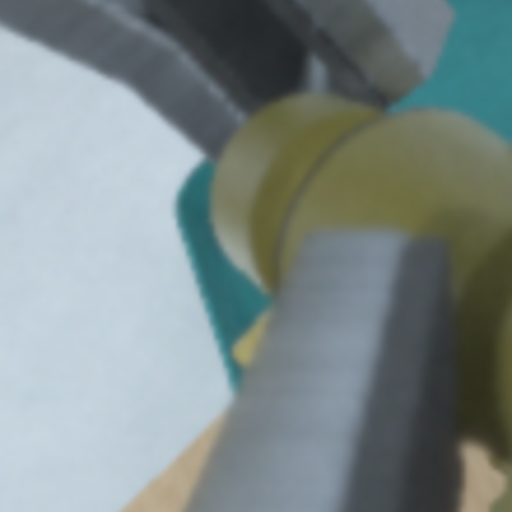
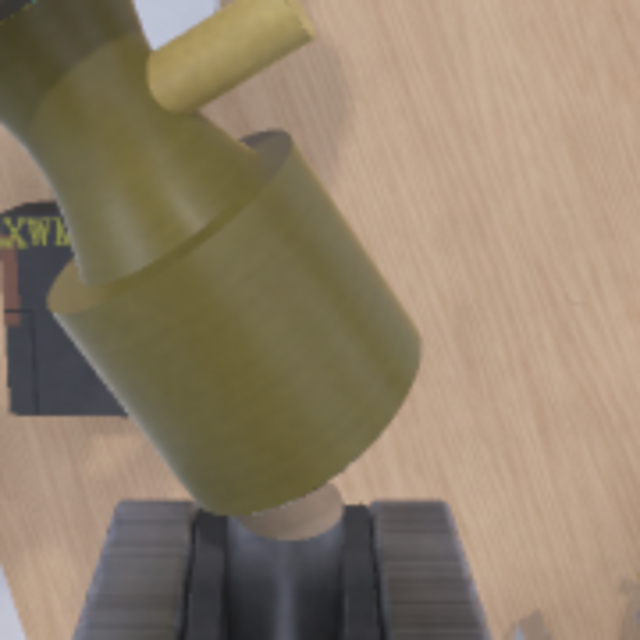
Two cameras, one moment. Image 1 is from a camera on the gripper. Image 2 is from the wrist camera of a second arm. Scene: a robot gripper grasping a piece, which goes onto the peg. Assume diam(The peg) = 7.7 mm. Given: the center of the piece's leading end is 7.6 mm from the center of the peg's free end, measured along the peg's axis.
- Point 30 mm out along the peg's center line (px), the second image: (297, 64)

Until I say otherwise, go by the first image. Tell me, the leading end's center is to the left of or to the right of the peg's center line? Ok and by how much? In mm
1.2 mm left

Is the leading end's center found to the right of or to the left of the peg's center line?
Left

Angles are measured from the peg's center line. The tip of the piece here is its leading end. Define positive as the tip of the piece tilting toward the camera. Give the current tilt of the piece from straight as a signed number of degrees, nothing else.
-29

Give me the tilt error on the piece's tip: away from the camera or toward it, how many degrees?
Away from the camera, 29°
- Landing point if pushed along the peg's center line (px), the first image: (312, 140)

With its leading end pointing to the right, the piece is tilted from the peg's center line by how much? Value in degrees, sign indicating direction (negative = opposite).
-17

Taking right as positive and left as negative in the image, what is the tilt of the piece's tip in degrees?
-17°
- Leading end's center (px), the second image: (304, 404)
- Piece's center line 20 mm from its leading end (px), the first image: (367, 223)
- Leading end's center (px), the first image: (303, 186)
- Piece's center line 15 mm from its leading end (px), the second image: (176, 223)
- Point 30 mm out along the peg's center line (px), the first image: (285, 357)
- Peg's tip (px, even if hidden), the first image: (324, 139)
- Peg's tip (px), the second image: (286, 502)
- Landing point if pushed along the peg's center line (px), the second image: (301, 510)

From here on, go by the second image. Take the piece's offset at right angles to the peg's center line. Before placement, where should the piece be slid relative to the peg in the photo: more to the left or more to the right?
It should be slid more to the left.

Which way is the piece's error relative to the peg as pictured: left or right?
Right

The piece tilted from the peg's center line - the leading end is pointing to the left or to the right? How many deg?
33 deg right
